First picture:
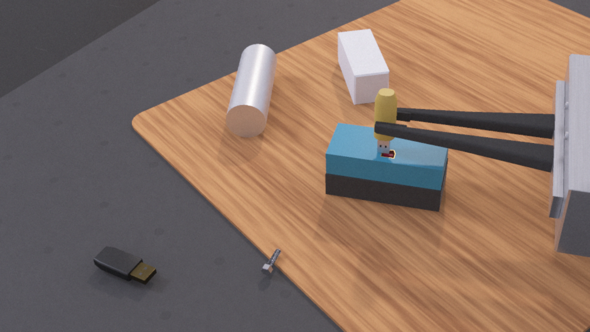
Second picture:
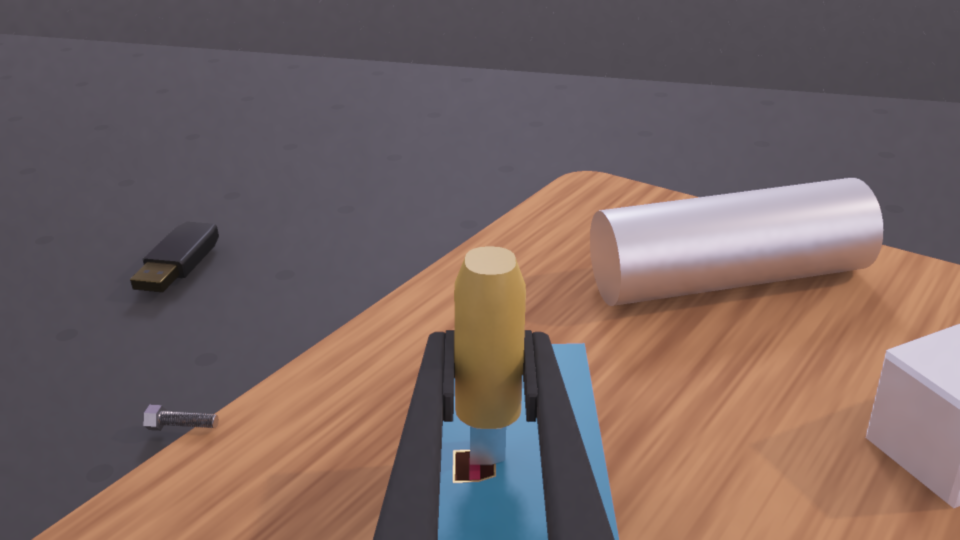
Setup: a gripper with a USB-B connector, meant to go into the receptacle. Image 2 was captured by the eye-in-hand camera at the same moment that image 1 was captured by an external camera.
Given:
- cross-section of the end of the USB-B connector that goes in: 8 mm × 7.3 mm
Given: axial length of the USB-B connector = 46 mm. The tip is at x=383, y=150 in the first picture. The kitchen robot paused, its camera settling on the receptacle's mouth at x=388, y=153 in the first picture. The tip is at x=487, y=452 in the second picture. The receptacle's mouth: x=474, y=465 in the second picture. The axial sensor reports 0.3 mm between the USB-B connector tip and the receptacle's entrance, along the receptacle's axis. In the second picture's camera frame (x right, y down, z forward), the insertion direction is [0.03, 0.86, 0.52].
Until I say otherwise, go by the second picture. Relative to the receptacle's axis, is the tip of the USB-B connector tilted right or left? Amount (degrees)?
left, 2.3 degrees
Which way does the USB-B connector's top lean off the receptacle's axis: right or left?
right
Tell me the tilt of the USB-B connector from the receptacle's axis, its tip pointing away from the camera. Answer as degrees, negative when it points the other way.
0.0
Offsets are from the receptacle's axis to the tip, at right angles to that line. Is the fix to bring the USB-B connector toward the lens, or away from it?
Toward the lens, 3.6 mm.
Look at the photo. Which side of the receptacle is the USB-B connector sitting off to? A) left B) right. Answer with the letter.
B
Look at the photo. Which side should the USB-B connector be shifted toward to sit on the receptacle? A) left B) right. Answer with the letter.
A
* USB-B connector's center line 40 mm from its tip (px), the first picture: x=386, y=100
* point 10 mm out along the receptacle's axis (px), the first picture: x=388, y=142
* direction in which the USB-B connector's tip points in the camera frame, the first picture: [0.03, 0.80, 0.61]
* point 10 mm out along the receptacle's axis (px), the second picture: x=472, y=428
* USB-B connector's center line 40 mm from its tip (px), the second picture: x=489, y=289
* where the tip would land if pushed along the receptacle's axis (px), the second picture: x=487, y=453
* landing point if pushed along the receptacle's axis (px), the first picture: x=383, y=150
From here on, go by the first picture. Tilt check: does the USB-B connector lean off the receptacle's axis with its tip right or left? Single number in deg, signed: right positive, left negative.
-0.3
